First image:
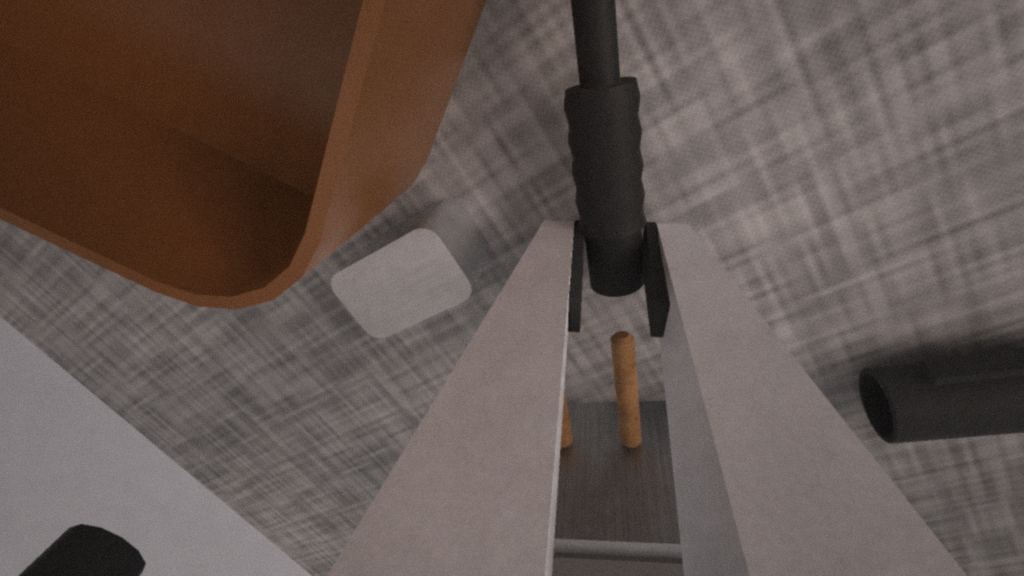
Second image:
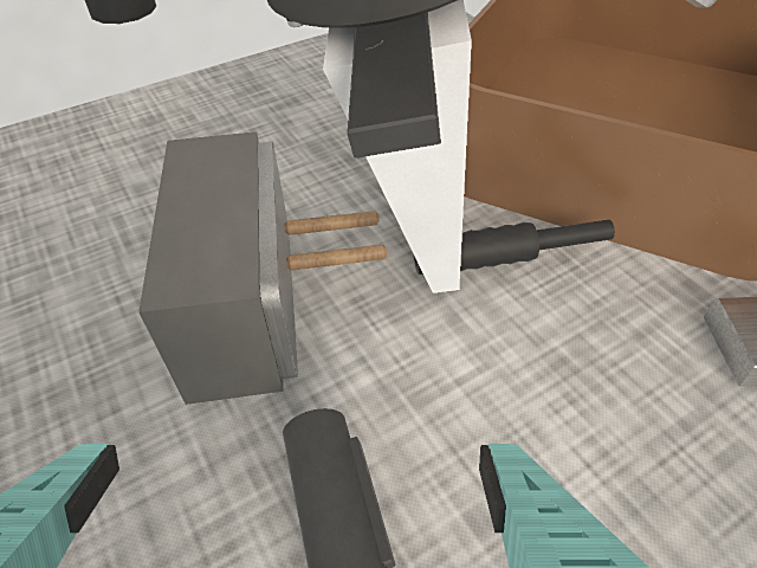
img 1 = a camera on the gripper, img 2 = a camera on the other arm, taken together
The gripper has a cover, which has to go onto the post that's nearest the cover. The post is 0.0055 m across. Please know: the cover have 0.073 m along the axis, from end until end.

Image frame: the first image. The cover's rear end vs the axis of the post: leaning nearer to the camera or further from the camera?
nearer

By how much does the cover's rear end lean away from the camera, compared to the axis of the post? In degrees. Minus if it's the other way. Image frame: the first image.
-2.3

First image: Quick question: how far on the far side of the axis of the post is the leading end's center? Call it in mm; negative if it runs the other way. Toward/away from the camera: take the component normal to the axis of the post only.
5

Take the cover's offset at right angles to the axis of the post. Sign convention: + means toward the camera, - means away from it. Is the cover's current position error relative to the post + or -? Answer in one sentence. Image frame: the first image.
The error is -.

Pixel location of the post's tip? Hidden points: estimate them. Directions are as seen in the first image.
(621, 334)

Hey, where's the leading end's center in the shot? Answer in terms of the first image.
(616, 283)

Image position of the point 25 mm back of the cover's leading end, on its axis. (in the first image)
(608, 180)

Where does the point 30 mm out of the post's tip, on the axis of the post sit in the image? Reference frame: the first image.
(611, 213)

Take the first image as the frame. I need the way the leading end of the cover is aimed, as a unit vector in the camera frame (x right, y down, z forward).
[0.18, 0.85, 0.49]

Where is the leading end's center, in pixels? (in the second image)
(415, 258)

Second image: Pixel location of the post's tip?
(386, 251)

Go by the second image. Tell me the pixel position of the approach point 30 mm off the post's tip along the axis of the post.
(468, 241)

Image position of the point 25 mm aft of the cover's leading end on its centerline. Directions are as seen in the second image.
(483, 248)

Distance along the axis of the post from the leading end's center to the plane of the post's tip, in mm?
11 mm

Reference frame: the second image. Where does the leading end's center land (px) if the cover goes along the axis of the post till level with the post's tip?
(386, 261)

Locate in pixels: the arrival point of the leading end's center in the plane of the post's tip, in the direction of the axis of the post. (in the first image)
(620, 322)

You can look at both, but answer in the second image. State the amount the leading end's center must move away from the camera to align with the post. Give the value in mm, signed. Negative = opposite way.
-4
